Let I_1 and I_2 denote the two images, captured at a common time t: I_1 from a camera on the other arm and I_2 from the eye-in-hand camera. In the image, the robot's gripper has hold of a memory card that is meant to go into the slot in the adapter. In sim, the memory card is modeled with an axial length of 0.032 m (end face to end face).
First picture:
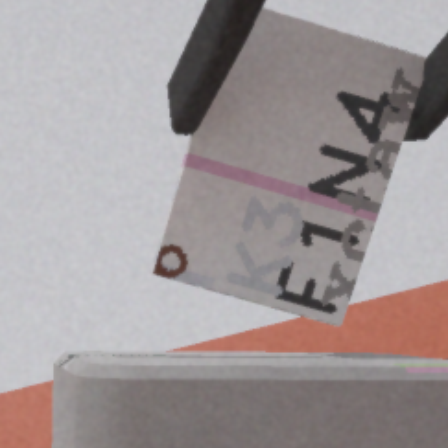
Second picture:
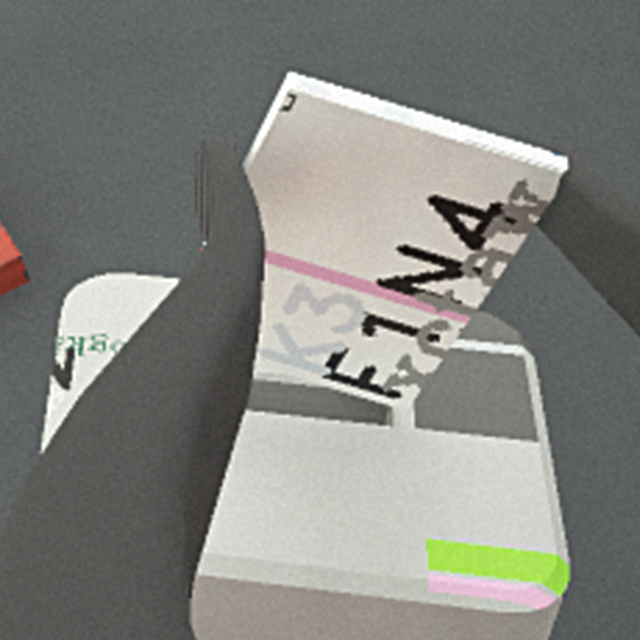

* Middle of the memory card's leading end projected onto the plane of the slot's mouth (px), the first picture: (242, 358)
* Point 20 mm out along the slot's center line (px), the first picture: (229, 191)
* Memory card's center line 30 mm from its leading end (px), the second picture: (419, 139)
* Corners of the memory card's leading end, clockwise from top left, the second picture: (163, 321), (404, 394), (405, 411), (161, 338)
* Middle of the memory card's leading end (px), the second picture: (284, 366)
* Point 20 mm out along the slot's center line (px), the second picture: (281, 239)
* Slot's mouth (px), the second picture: (257, 391)
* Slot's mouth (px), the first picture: (222, 356)

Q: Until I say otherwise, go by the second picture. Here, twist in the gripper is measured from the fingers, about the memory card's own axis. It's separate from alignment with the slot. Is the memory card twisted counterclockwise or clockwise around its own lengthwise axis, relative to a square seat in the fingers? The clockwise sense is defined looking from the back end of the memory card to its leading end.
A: Clockwise
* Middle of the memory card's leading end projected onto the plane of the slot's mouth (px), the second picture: (276, 417)

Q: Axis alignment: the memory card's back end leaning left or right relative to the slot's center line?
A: Right

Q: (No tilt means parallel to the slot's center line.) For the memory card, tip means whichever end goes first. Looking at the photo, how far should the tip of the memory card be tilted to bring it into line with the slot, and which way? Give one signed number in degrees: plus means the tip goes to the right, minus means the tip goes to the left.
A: 15°

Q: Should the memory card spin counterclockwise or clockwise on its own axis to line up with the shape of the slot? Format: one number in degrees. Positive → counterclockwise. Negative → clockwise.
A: 0
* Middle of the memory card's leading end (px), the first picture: (245, 300)

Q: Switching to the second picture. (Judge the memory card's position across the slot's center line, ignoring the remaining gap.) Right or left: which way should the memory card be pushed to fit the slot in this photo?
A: It should be pushed to the left.

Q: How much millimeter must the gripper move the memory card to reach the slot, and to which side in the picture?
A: 2.1 mm to the left

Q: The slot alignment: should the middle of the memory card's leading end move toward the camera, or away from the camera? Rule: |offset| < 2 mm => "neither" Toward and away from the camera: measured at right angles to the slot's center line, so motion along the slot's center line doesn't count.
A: Away

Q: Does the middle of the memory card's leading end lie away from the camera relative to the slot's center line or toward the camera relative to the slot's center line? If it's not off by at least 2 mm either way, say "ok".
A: Toward
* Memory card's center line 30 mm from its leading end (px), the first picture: (324, 47)

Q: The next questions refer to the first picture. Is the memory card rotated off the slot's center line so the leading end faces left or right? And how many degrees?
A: Left, 15 degrees

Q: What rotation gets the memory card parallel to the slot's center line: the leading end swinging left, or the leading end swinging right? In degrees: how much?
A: Right, 15 degrees
